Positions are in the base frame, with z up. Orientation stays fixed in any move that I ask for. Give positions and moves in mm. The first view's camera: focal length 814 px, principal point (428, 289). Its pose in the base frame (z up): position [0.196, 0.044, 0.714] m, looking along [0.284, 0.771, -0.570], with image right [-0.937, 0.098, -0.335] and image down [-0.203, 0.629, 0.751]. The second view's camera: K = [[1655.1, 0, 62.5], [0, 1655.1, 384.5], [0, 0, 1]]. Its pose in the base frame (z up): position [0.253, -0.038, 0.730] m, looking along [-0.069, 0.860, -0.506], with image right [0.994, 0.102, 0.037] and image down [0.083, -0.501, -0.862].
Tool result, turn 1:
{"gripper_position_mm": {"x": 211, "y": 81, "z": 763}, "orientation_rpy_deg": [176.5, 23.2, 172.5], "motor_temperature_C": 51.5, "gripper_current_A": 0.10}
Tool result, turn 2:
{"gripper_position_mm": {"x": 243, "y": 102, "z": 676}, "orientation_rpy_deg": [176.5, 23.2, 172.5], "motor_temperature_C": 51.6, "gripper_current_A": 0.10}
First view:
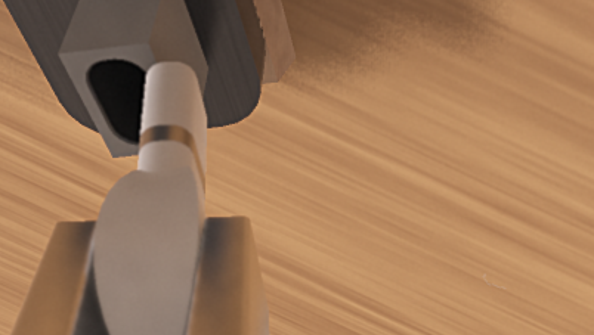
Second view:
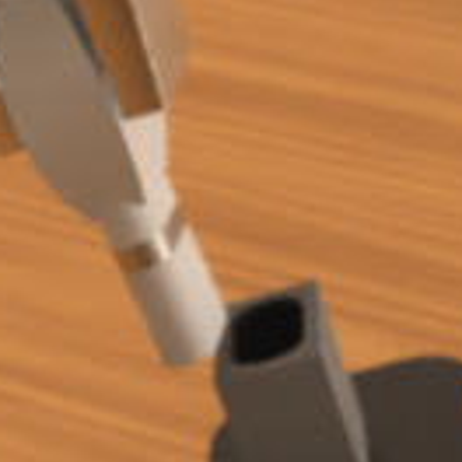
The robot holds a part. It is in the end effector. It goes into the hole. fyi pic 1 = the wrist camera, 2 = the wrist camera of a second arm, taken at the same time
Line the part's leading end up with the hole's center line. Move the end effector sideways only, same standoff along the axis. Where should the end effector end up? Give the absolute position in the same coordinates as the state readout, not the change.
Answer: {"x": 249, "y": 103, "z": 679}
